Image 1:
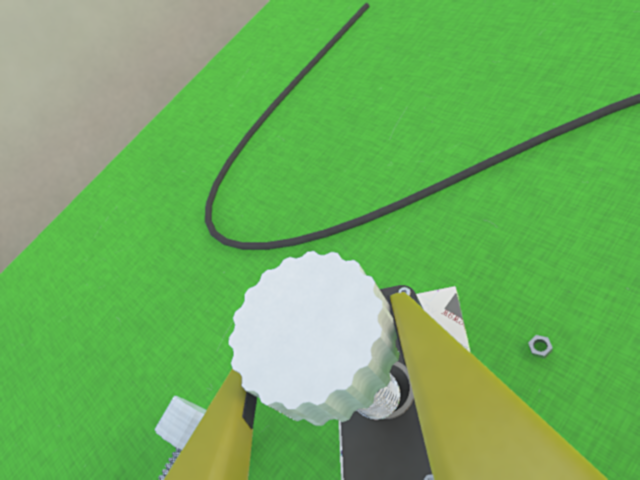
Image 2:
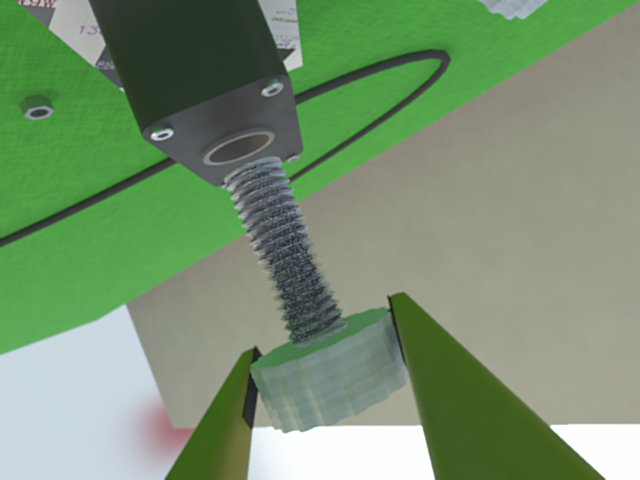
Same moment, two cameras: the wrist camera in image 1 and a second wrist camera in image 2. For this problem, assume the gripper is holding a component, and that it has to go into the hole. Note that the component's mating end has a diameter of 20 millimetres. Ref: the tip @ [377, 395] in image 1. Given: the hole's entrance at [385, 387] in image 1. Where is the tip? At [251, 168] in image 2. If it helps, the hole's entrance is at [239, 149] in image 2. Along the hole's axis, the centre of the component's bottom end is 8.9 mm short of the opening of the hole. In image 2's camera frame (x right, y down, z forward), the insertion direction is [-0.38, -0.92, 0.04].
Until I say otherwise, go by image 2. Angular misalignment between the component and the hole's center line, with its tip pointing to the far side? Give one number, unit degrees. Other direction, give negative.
0
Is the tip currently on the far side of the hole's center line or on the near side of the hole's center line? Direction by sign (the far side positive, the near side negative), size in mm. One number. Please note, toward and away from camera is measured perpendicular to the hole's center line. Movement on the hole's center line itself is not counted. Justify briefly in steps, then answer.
Image 2: tip at [251, 168], hole at [239, 149]
Image 1: tip at [377, 395], hole at [385, 387]
Let g be the gap along the axis, d the offset away from image 2's camera, and s the offset to the right in image 2
s ≈ 1.3 mm
In image 2 it looks 7.0 mm out along the axis: 0.96 g + 0.28 d = 7.0
In image 1 it looks -4.6 mm across the axis (right is positive): 0.66 d - 0.75 s = -4.6
Solving: g = 8.9 mm, d = -5.5 mm
Final answer: -5.5
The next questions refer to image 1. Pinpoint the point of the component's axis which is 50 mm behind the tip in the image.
[334, 354]
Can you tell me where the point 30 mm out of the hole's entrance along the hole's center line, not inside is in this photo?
[365, 365]
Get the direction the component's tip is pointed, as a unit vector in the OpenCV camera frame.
[0.37, 0.52, 0.77]
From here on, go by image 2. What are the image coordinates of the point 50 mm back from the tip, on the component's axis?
[311, 313]
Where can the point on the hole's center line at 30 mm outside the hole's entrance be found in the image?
[273, 232]
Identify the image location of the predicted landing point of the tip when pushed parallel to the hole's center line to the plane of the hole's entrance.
[241, 143]
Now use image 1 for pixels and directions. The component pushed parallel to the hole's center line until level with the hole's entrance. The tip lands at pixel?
[383, 401]
